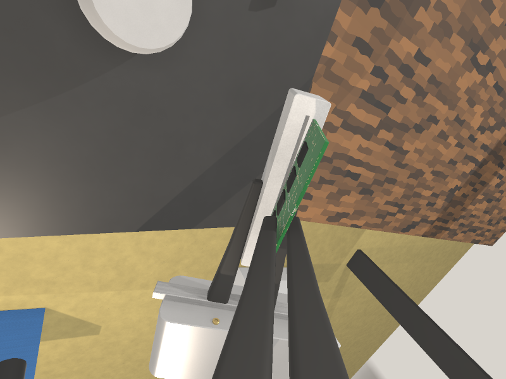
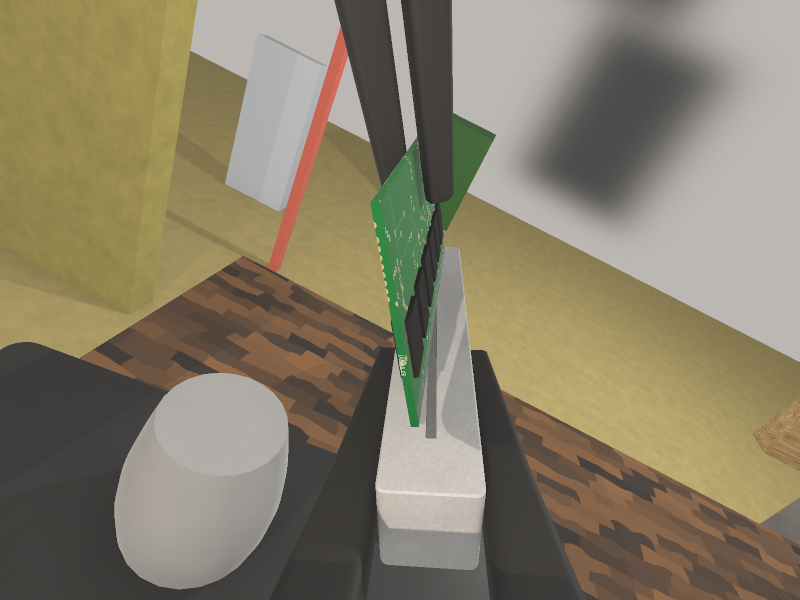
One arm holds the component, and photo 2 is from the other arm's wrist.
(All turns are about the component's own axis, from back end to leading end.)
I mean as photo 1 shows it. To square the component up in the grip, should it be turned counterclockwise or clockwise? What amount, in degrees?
counterclockwise, 21.2°
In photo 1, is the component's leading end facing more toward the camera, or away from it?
away
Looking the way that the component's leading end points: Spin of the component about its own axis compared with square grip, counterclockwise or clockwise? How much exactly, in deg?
clockwise, 21.2°
